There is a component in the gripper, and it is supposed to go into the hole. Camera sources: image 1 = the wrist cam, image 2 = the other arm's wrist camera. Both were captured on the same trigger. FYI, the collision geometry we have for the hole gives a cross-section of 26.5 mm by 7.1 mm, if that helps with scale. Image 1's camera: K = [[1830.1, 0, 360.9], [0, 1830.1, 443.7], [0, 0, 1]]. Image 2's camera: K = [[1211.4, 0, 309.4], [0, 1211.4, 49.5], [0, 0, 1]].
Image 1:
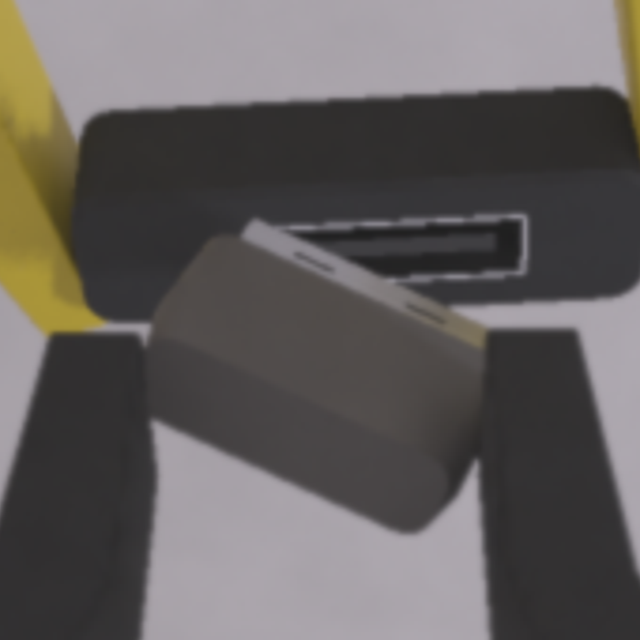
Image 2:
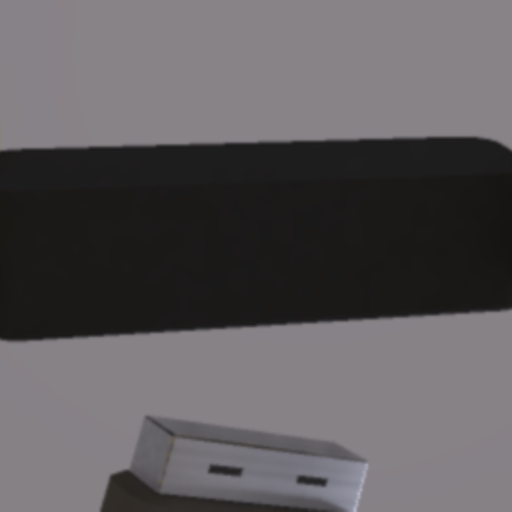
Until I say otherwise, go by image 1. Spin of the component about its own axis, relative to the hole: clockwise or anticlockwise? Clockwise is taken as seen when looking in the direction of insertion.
Clockwise

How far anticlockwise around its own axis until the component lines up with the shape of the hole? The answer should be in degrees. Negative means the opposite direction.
20

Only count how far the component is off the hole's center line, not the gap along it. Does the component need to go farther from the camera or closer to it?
Farther from the camera, by 5.2 mm.

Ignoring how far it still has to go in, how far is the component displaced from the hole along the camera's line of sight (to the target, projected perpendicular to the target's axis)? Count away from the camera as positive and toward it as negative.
-5.2 mm

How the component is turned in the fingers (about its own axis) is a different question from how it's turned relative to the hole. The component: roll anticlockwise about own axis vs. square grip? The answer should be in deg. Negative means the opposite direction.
-20

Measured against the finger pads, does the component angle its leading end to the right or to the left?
Right

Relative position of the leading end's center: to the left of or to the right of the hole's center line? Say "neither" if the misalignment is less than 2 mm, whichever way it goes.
Left

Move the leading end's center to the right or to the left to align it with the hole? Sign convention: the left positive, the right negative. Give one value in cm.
-0.34

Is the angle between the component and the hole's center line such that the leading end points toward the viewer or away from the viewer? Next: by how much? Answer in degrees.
Away, 13°

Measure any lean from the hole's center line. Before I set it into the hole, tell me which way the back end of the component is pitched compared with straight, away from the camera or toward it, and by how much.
Toward the camera by 13°

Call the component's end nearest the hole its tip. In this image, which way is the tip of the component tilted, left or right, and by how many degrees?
Right, 17 degrees

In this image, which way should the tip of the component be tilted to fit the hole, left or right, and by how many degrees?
Left, 17 degrees

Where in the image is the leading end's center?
[365, 302]

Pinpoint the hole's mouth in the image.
[395, 251]

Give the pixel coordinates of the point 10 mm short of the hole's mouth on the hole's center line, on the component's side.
[402, 313]

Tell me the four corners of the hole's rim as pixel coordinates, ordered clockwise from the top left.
[266, 230], [524, 217], [521, 271], [270, 284]

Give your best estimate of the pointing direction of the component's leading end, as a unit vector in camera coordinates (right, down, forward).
[0.26, -0.52, 0.82]

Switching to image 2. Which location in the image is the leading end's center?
[260, 438]

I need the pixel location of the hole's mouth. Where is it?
[287, 298]

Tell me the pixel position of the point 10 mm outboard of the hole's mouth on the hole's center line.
[285, 381]

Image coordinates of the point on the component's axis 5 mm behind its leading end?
[248, 483]

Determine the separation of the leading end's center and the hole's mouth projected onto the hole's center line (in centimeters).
1.41 cm

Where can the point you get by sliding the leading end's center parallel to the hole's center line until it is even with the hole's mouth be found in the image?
[263, 316]

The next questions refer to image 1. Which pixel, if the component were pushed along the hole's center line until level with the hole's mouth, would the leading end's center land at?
[359, 214]
